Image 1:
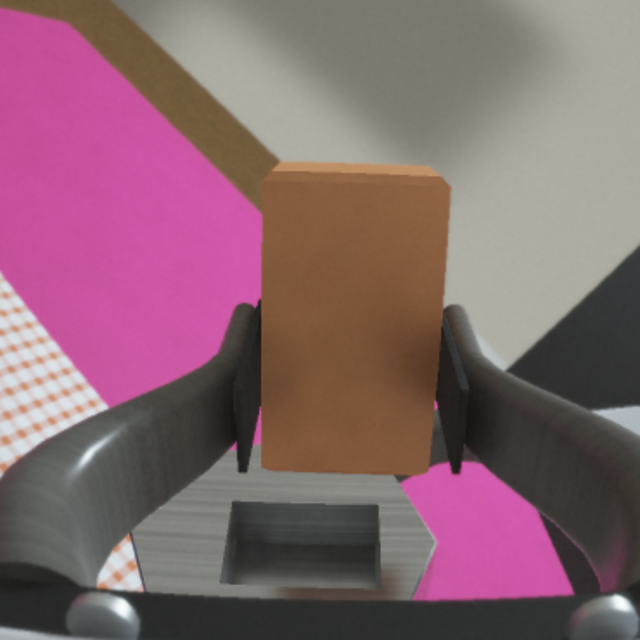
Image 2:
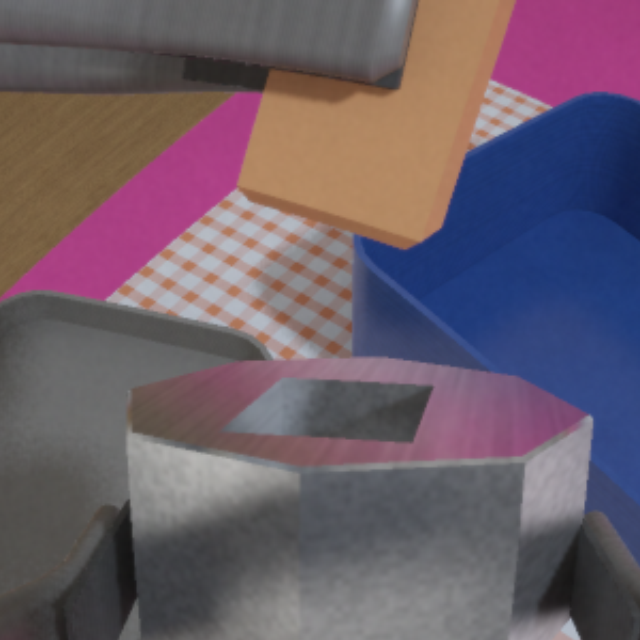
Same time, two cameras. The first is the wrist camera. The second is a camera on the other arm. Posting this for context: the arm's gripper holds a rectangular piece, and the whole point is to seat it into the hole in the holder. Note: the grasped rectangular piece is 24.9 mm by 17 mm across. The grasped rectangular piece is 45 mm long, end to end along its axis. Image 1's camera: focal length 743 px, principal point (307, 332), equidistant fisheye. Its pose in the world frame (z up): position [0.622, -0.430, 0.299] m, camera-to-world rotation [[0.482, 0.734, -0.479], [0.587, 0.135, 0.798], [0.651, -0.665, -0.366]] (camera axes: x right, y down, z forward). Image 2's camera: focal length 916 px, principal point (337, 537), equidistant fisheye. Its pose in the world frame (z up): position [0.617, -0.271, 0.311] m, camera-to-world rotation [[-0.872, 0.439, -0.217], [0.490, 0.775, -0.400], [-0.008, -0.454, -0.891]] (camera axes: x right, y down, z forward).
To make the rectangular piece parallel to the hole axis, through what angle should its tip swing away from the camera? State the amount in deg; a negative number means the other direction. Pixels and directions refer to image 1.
16.1
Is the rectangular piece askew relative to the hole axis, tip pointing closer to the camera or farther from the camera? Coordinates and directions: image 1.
closer
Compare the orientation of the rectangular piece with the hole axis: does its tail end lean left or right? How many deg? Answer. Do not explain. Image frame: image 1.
right, 1.3 deg
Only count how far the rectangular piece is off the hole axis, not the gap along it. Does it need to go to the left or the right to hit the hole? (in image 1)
left
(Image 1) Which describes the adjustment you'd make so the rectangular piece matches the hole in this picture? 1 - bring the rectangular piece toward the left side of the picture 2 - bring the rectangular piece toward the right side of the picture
1
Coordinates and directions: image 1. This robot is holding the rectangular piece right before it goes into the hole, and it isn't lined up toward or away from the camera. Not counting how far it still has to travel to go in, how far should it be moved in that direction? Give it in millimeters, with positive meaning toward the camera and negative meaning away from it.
+2 mm
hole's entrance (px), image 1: (302, 543)
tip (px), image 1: (344, 451)
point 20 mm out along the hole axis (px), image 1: (301, 463)
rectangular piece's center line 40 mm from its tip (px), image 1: (354, 199)
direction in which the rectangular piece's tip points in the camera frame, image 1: [-0.02, 0.95, 0.31]
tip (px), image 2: (347, 219)
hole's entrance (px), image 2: (338, 405)
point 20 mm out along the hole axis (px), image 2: (341, 227)
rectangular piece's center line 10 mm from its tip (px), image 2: (376, 125)
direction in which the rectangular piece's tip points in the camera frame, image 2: [-0.28, 0.86, 0.41]
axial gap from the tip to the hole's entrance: 21 mm
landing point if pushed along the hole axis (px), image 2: (344, 421)
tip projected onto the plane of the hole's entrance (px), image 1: (341, 536)
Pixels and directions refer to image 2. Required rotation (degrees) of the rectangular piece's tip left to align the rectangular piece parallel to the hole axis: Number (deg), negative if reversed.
-15.7
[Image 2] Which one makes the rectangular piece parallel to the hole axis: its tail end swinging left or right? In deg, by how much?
left, 15.7 deg
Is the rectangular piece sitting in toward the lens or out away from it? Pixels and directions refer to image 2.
in
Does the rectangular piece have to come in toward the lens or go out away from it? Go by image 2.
out
